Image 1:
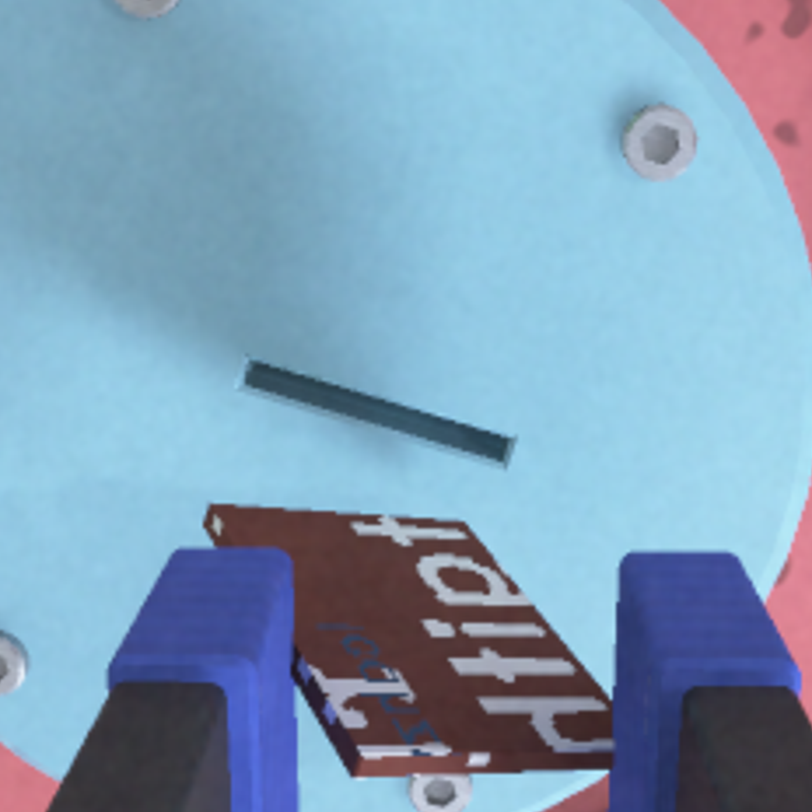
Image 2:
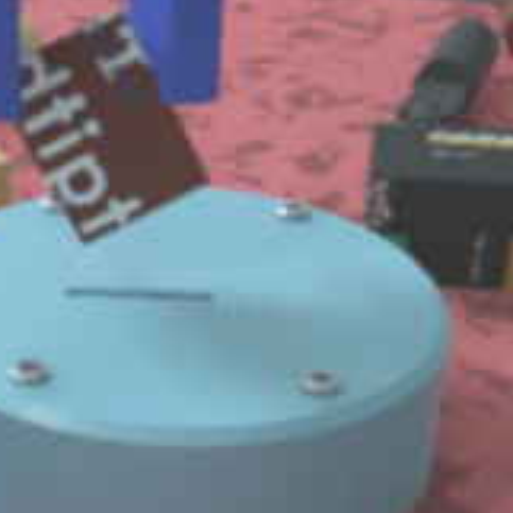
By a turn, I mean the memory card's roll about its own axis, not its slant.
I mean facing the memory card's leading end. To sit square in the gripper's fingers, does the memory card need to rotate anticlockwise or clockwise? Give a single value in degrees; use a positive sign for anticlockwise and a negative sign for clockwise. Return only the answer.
-20

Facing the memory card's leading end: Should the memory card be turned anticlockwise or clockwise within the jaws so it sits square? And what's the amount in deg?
clockwise, 20°

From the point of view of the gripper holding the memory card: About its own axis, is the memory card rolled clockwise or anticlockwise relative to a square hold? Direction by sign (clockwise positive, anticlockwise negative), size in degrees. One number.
20
